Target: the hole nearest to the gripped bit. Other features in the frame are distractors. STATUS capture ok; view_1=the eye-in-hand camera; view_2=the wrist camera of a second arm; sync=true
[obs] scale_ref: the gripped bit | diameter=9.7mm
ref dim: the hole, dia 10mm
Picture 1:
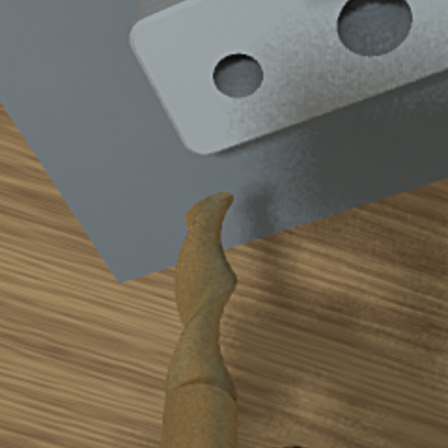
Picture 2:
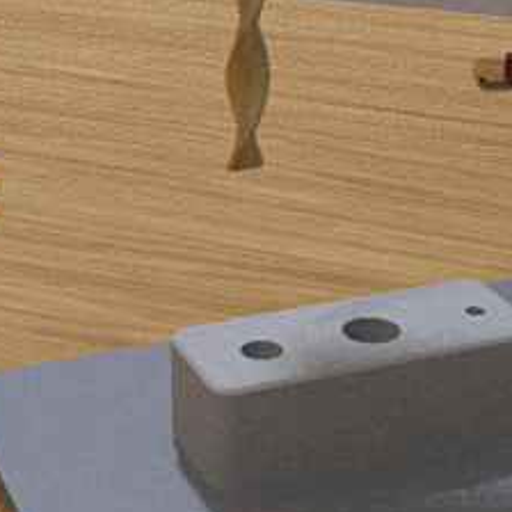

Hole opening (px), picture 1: [238, 76]
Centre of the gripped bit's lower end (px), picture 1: [209, 208]
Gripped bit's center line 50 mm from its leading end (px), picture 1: [199, 429]
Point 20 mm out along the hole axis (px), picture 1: [236, 129]
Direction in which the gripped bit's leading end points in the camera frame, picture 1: [0.09, -0.61, 0.78]
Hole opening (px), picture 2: [261, 350]
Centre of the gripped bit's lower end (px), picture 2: [245, 166]
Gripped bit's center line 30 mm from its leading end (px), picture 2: [248, 28]
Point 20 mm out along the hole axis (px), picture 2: [263, 270]
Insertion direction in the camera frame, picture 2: [0.01, 0.88, 0.47]
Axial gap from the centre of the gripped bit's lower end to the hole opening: 44.6 mm
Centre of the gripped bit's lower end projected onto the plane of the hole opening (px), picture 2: [243, 350]
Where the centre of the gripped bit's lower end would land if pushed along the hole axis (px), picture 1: [217, 76]
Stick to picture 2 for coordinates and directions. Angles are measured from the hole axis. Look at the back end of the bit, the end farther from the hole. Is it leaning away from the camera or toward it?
Away
